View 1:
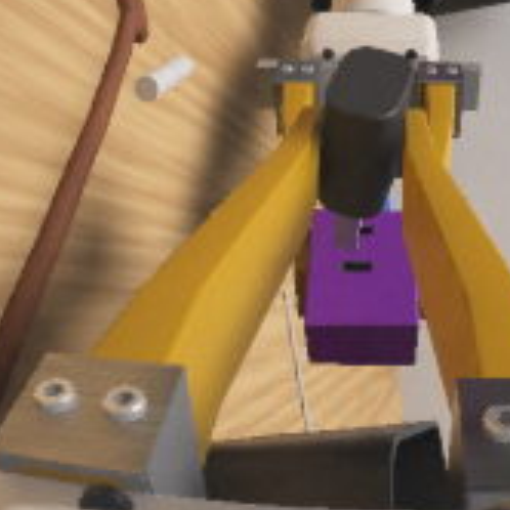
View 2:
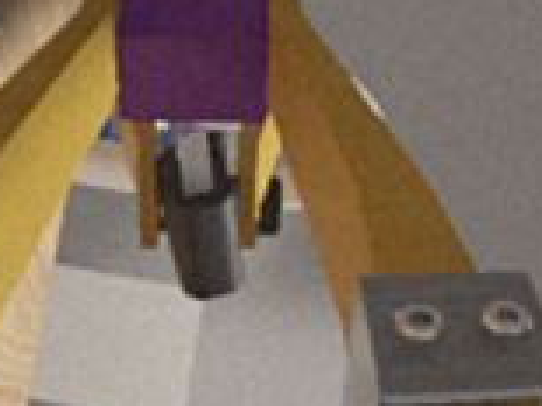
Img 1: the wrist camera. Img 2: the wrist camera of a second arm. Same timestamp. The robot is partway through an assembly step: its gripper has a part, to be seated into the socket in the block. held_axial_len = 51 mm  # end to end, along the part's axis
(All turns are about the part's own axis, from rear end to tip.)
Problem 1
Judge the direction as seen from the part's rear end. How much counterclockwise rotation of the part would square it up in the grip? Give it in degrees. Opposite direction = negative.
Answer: 14
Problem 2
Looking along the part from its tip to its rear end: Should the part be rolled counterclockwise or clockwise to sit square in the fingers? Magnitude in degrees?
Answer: Clockwise, 14°
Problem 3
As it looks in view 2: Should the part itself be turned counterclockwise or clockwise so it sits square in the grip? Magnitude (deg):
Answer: Clockwise, 14°
